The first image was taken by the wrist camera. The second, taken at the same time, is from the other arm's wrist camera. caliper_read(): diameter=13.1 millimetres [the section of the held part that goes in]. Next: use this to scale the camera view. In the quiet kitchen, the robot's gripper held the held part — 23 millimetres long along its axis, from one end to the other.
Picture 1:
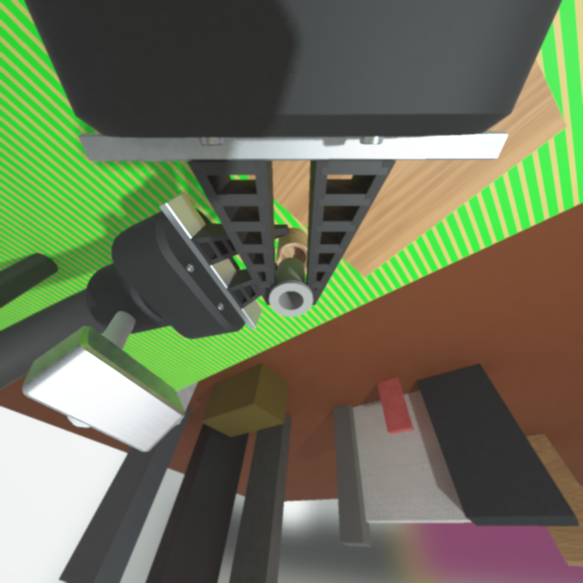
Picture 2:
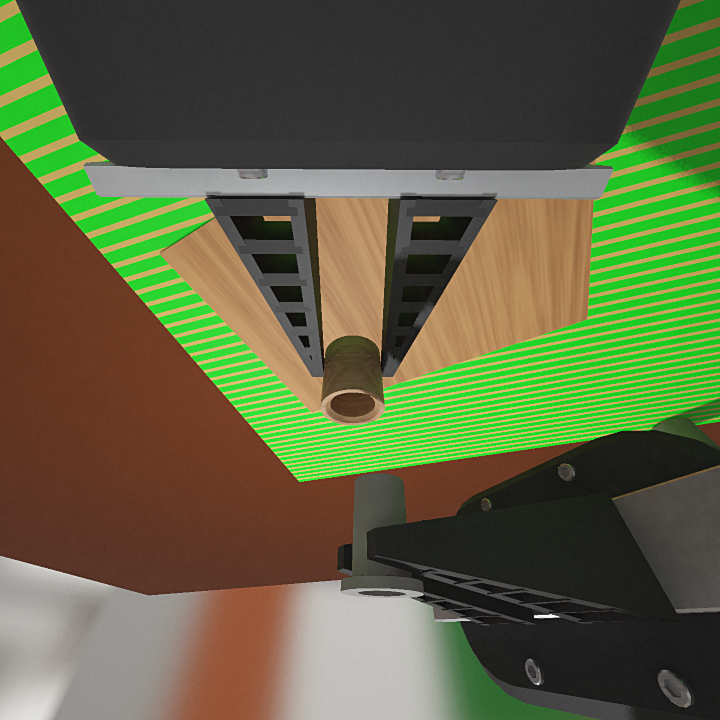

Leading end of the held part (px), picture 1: x=291, y=269
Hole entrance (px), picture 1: x=293, y=259
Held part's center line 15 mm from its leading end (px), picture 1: x=291, y=288
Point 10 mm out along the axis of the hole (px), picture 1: x=294, y=268
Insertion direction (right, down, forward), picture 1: [0.01, -0.60, 0.80]
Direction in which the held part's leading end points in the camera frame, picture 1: [0.01, -0.63, 0.78]
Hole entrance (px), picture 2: x=352, y=408
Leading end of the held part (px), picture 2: x=379, y=483
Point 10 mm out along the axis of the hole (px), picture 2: x=352, y=437
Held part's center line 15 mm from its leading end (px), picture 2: x=380, y=548
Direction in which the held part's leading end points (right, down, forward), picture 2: [0.03, -0.73, 0.69]
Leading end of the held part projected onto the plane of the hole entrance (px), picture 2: x=374, y=411
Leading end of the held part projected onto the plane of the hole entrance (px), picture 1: x=291, y=248

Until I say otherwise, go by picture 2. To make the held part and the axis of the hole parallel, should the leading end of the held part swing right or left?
Left

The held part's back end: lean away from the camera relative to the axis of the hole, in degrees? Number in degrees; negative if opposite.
-1.2

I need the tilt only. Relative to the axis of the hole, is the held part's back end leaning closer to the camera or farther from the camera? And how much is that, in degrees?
1.2° closer

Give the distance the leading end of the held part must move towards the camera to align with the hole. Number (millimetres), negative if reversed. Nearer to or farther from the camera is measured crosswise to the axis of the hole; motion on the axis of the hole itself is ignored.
1.6

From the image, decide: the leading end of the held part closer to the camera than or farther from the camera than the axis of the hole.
Farther

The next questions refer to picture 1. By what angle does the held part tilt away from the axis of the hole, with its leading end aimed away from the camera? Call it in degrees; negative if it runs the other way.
-2.5

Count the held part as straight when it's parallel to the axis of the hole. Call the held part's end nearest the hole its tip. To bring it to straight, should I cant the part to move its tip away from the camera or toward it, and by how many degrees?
Tip away from the camera, 2.5°
